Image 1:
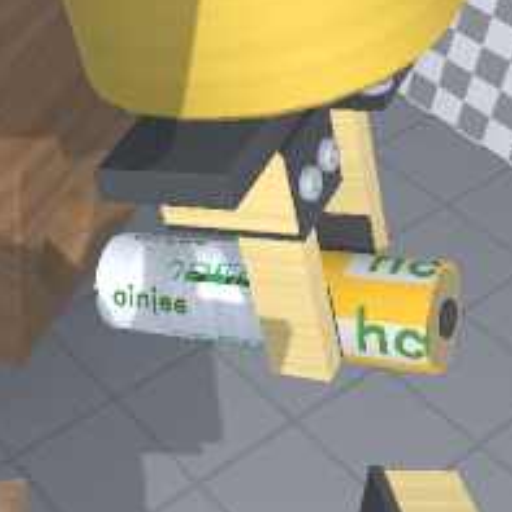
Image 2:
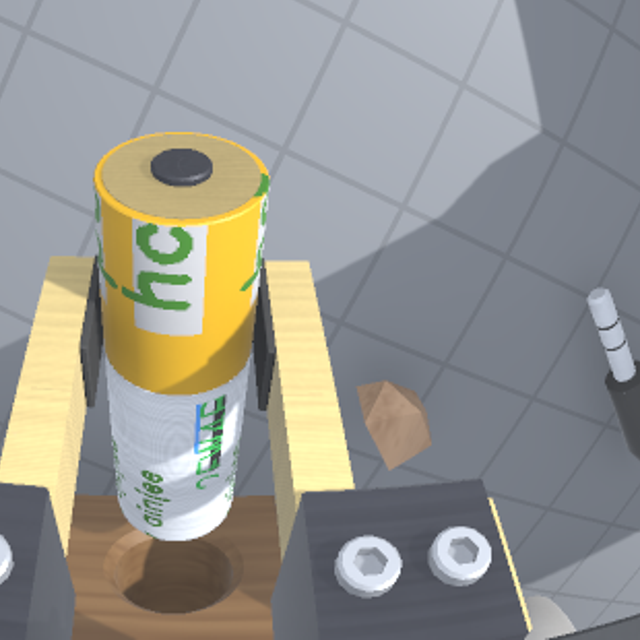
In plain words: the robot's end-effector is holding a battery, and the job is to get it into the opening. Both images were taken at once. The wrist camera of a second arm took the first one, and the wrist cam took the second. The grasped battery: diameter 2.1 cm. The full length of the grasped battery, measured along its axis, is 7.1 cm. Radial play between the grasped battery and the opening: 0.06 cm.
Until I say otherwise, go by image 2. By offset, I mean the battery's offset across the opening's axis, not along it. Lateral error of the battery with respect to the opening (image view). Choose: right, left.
Right
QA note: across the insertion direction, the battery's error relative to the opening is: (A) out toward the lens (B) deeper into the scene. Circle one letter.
B
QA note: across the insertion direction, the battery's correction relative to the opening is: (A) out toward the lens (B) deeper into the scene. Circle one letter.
A
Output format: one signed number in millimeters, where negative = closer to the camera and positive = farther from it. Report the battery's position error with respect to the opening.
6
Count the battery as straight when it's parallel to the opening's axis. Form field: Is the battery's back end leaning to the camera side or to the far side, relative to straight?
The back end leans 20° to the camera side.
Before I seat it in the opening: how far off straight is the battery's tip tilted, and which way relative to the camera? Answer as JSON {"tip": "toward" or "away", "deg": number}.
{"tip": "away", "deg": 20}
